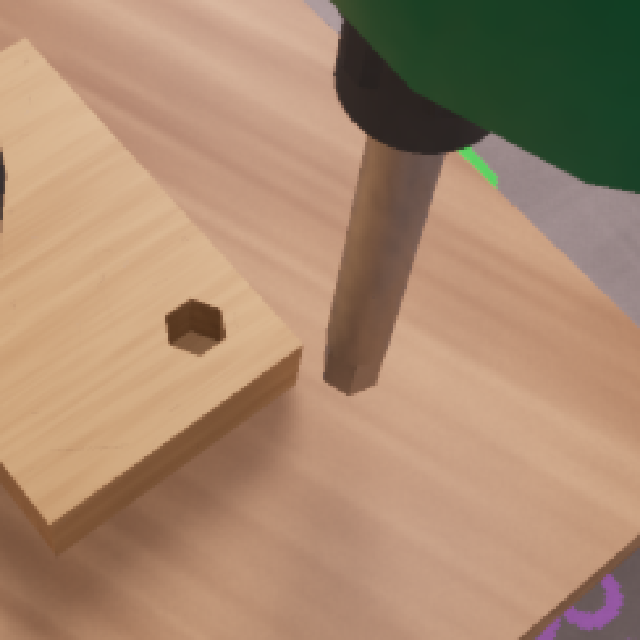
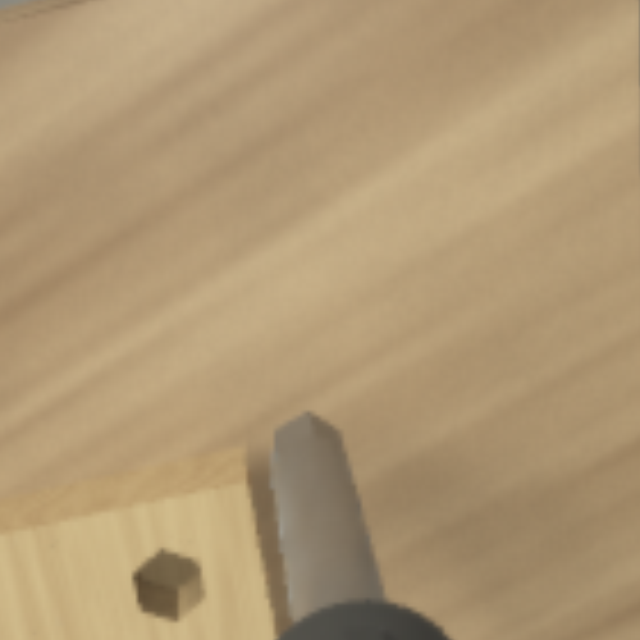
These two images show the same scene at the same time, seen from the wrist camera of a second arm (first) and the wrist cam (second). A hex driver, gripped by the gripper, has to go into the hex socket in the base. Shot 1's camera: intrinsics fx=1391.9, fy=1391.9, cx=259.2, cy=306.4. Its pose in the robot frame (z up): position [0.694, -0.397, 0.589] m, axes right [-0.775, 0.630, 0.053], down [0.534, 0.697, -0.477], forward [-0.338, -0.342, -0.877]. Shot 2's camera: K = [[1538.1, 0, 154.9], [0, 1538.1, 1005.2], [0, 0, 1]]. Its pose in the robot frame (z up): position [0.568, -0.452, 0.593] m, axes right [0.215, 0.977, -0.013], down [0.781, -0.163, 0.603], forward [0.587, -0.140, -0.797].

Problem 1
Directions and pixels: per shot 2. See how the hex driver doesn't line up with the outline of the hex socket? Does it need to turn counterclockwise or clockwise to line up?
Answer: counterclockwise
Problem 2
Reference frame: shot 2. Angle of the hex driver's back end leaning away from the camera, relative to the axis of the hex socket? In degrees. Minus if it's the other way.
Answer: 0
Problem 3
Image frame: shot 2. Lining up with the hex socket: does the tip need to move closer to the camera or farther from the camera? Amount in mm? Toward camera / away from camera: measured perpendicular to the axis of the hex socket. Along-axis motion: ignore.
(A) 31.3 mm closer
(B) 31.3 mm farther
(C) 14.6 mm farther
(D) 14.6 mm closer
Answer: C
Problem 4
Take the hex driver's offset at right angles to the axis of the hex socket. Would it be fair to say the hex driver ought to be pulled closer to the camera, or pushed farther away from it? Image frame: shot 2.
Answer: pushed
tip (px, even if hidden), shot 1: (349, 370)
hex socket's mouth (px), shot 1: (195, 326)
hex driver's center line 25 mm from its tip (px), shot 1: (371, 281)
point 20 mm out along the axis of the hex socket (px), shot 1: (197, 254)
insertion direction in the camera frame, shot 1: [-0.05, 0.48, 0.88]
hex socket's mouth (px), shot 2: (169, 586)
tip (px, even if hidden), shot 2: (305, 447)
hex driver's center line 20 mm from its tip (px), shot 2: (318, 509)
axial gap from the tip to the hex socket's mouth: 0.1 mm
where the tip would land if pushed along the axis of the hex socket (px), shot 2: (305, 447)
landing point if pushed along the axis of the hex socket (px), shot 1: (349, 371)
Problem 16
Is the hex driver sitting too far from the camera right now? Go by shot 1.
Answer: No
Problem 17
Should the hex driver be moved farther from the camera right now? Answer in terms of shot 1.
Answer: Yes
